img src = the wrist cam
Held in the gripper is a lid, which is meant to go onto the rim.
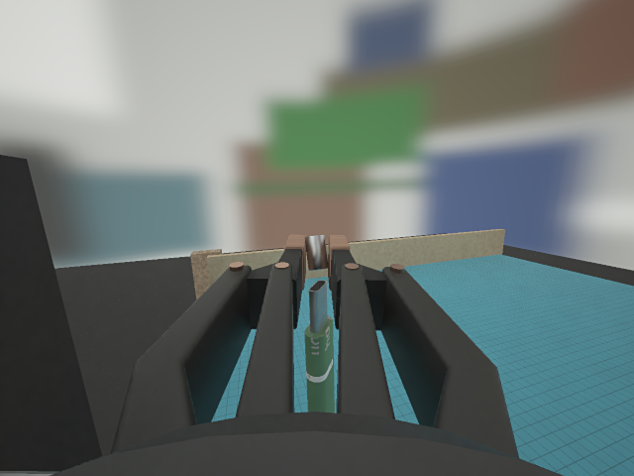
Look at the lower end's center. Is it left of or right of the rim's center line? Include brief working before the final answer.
Lower end at (319,268), rim at (318,285)
Gap along the axis ≈ 9.4 mm
Pushed straight on, it lands at (319,285)
Its miss has a component of 1.7 px right
Scale that way ≈ 1.92 px/mm
Offset = 1.7 / 1.92 = 0.9 mm
=> Right
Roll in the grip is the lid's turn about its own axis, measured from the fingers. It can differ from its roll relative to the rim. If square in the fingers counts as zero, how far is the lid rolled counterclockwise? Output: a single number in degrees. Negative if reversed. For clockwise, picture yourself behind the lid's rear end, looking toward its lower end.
-4
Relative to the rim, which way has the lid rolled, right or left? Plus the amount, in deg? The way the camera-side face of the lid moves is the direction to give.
19° right
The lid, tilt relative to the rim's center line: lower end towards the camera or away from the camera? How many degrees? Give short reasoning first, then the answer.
If it were straight, the lid would be seen about 72° from end-on
It's seen about 86° from end-on
Its rear end leans 86 - 72 = 14° away from the camera, so its lower end points towards the camera
=> 14° towards
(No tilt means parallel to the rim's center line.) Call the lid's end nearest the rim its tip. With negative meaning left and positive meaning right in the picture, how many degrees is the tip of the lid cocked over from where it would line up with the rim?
5°
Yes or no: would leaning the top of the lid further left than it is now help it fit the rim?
no
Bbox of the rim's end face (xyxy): [308, 279, 326, 291]
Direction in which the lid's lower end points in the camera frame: [0.12, 0.99, -0.06]
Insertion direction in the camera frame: [0.03, 0.98, 0.19]
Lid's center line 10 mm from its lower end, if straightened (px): (318,249)
